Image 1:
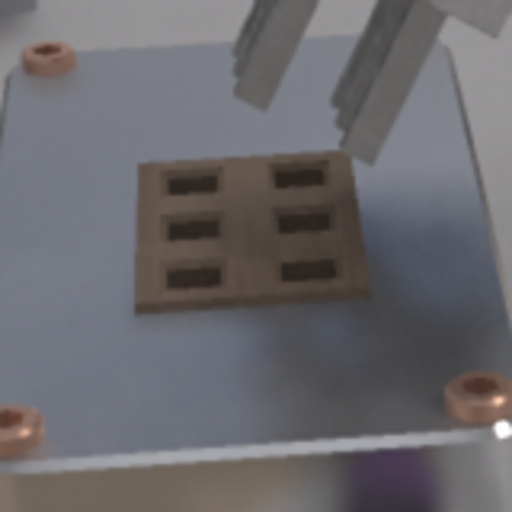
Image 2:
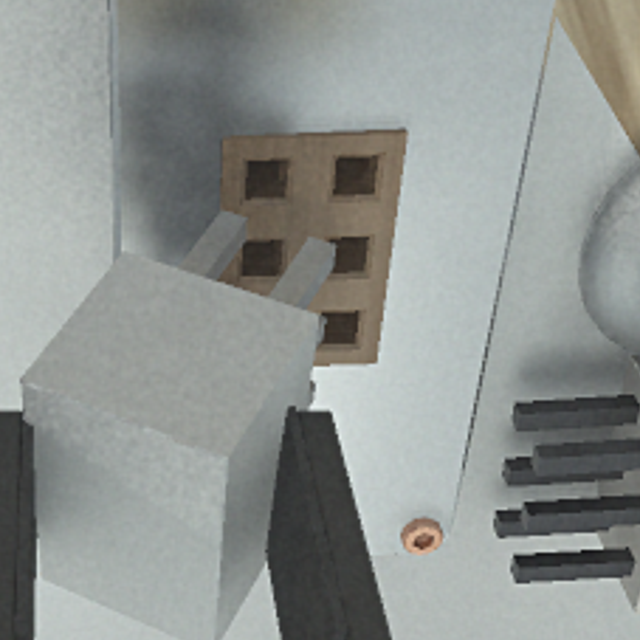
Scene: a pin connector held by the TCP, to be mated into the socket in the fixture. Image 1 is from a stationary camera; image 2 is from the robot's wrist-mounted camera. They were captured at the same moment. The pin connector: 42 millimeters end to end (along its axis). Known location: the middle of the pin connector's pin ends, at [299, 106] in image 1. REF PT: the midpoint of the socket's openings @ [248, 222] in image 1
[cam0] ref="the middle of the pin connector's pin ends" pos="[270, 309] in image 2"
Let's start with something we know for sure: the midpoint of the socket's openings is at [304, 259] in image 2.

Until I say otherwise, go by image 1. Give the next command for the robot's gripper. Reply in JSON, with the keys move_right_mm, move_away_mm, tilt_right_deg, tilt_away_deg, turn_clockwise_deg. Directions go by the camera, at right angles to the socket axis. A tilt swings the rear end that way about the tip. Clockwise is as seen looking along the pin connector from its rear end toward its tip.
{"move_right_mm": -6.4, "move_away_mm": -0.3, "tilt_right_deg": -30, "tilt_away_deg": -11, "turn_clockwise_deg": -3}
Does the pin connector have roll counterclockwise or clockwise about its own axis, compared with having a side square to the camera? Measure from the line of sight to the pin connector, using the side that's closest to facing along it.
Counterclockwise
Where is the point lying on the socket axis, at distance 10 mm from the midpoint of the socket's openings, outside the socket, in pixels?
[240, 134]
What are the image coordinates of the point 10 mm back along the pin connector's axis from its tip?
[341, 19]
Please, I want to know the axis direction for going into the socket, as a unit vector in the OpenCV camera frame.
[0.03, 0.81, 0.59]
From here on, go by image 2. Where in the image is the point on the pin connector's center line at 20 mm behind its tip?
[204, 406]
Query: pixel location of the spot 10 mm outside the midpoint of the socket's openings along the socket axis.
[315, 296]
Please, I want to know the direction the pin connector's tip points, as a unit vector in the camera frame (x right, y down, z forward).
[0.50, -0.69, 0.52]
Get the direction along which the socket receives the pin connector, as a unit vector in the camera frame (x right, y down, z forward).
[0.00, -0.65, 0.76]
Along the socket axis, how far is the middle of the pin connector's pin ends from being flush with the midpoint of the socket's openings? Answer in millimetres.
12.6 mm
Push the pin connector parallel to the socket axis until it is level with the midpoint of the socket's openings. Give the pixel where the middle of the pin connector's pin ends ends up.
[259, 262]
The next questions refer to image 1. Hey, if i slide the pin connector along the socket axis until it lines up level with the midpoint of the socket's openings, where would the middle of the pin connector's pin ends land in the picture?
[307, 217]
